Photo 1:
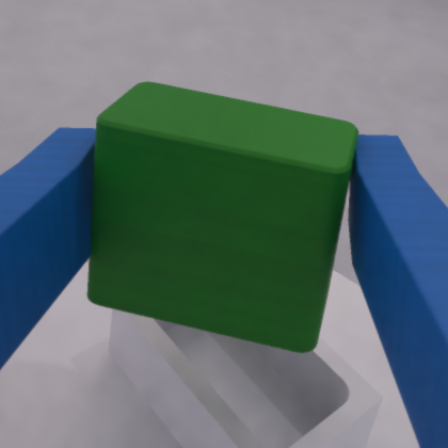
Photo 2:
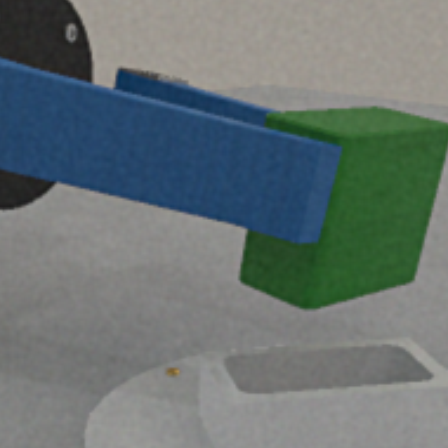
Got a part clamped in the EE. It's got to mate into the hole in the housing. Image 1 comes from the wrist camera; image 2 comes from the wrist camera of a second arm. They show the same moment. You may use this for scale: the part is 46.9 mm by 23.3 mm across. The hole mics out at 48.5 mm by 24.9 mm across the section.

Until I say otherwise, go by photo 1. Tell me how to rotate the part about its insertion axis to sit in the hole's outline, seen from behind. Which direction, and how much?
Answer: Clockwise, 34.9 degrees
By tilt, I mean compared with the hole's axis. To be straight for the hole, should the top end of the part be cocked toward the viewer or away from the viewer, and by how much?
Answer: Toward the viewer, 7.5°
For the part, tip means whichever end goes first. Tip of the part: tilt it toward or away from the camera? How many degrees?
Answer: Away, 7.5°
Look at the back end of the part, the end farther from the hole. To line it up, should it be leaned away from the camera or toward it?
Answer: Toward it
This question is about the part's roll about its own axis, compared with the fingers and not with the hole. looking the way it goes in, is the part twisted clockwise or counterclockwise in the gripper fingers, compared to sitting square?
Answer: clockwise
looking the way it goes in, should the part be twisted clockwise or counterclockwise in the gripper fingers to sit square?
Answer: counterclockwise
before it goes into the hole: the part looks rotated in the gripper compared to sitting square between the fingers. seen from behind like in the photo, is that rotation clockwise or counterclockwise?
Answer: clockwise
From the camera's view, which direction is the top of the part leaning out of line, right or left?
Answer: Left
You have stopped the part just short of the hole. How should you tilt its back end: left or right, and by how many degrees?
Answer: Right, 3.1°
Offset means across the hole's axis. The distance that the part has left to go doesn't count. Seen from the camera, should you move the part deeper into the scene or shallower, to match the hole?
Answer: Deeper
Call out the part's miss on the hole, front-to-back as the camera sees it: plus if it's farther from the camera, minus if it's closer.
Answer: -5.3 mm
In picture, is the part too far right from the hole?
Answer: No
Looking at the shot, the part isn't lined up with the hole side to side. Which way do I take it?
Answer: Right
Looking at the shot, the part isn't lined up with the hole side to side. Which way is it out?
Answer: Left
